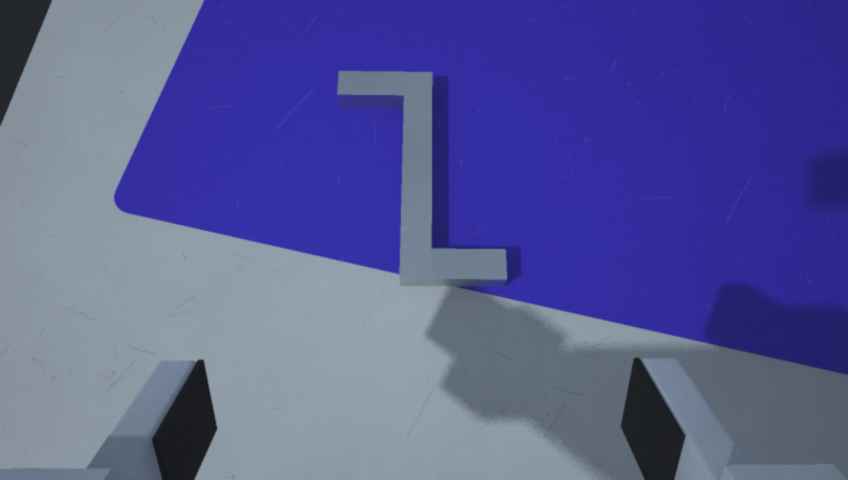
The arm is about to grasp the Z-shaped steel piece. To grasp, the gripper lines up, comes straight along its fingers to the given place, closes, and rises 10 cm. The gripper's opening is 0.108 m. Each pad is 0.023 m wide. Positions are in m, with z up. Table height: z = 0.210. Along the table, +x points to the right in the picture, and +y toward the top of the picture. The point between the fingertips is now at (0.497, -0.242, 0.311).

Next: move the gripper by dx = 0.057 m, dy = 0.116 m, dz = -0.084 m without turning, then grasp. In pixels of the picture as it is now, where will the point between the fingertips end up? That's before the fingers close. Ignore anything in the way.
(540, 157)

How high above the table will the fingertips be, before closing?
0.017 m

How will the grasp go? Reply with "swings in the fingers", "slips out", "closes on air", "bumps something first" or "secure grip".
bumps something first

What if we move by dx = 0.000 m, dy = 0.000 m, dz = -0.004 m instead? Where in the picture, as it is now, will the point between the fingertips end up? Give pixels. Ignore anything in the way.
(420, 395)
